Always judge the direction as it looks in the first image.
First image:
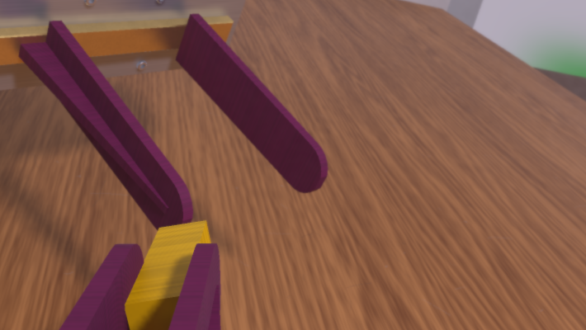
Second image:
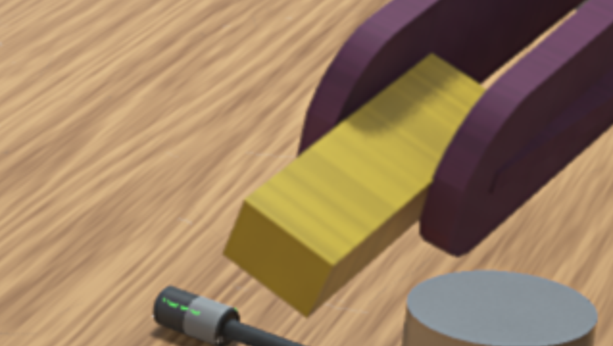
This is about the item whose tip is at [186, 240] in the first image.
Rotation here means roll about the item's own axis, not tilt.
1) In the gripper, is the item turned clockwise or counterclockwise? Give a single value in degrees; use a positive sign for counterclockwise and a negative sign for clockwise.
9
